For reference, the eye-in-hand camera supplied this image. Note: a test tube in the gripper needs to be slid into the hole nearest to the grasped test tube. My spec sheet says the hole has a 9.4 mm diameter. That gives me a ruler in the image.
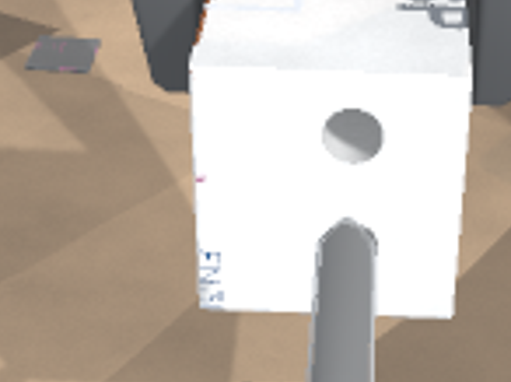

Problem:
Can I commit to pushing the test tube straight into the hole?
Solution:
Yes. It's lined up and straight, so slide it straight in.
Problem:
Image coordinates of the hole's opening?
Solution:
(352, 136)
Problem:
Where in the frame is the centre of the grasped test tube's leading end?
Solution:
(347, 222)
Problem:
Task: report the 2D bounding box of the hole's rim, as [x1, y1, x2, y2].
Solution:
[321, 108, 383, 163]
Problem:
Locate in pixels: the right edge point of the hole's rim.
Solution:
(383, 138)
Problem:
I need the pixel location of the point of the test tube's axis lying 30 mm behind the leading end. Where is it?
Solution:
(341, 350)
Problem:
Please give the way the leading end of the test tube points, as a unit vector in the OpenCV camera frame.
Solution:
[0.01, -0.61, 0.79]
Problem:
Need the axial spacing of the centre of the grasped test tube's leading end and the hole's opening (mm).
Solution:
24.6 mm
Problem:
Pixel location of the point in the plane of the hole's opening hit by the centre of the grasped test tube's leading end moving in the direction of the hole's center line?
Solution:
(351, 138)
